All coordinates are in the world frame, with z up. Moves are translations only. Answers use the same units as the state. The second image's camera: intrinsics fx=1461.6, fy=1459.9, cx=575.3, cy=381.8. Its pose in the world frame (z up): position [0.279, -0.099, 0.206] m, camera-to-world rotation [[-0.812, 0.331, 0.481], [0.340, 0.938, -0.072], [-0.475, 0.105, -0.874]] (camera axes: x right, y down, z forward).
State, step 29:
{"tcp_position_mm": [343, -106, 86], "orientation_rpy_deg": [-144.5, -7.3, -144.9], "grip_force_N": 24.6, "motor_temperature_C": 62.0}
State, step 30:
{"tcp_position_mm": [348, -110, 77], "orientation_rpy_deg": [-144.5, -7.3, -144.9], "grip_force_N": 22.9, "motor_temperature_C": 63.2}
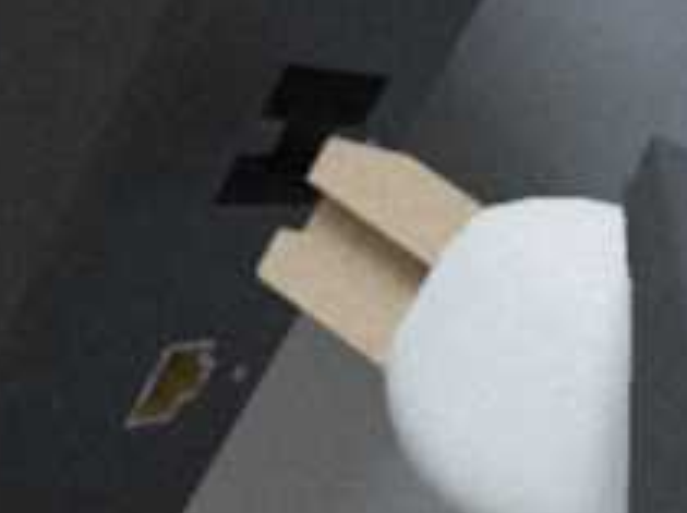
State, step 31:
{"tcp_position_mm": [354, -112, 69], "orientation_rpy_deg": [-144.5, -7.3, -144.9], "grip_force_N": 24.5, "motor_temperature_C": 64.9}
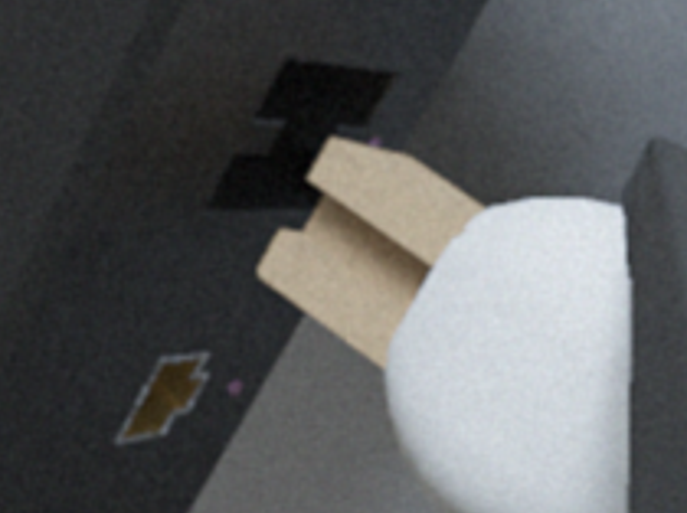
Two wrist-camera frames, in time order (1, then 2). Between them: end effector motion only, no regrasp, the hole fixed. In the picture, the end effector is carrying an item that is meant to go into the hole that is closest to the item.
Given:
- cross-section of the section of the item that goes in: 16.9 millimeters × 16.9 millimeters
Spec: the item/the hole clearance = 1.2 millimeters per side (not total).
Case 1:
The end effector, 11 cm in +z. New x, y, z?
[354, -112, 179]

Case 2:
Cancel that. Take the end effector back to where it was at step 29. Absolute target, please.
[343, -106, 86]
